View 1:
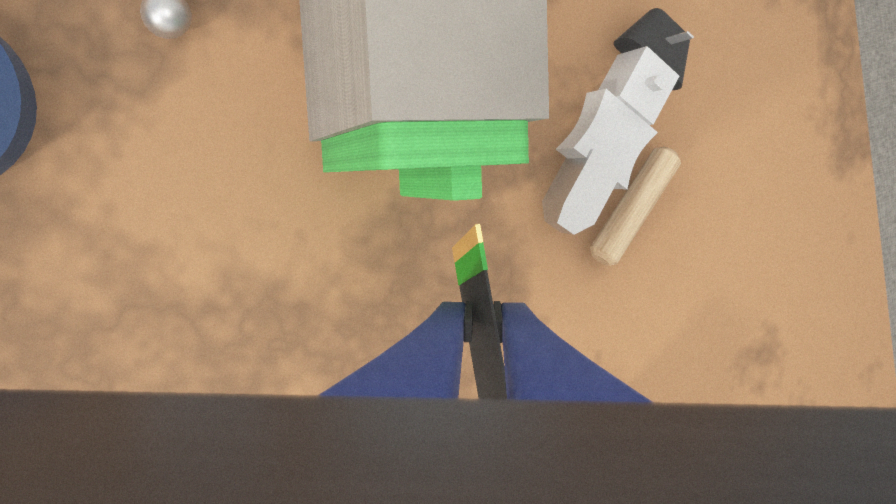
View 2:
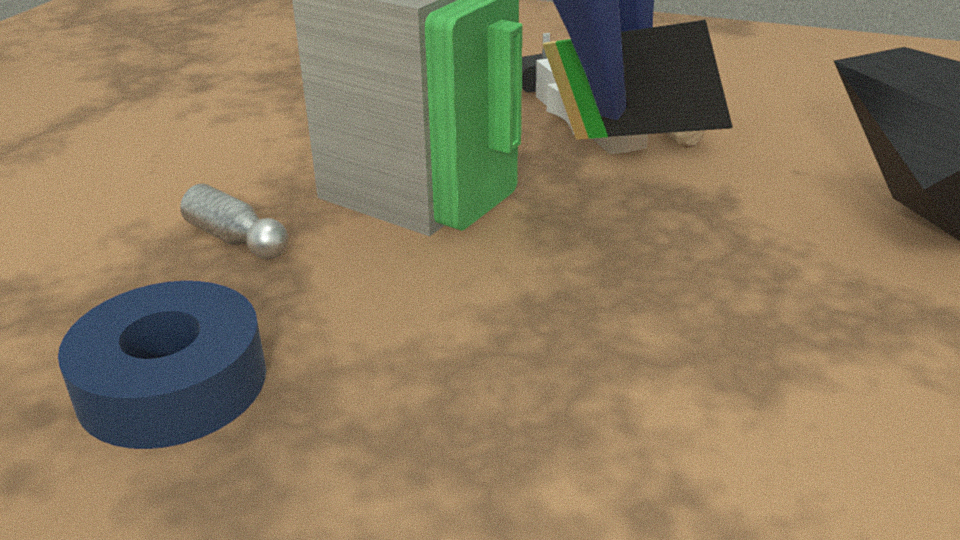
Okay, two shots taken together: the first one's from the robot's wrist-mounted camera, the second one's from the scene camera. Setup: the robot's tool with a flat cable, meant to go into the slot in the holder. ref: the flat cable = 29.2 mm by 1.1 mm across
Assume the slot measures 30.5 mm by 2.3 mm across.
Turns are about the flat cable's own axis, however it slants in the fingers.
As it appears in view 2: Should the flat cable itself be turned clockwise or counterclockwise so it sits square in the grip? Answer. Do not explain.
Counterclockwise
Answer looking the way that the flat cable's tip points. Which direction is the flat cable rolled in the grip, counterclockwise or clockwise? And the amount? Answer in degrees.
Clockwise, 13 degrees
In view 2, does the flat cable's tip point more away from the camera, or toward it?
Away
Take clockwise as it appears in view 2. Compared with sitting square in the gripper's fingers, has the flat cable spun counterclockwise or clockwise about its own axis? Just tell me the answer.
Clockwise
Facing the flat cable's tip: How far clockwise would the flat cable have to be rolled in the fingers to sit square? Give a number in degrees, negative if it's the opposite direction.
13
